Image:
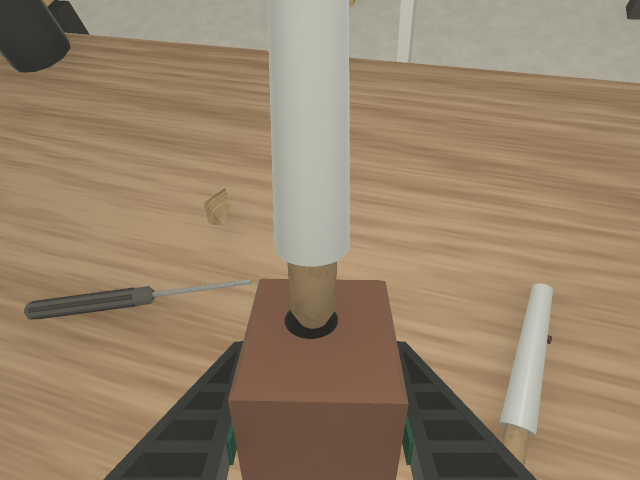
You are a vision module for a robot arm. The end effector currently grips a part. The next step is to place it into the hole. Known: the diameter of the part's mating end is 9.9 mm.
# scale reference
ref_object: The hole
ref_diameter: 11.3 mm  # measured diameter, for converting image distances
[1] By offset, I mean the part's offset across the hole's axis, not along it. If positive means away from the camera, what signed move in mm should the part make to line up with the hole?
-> +1.0 mm
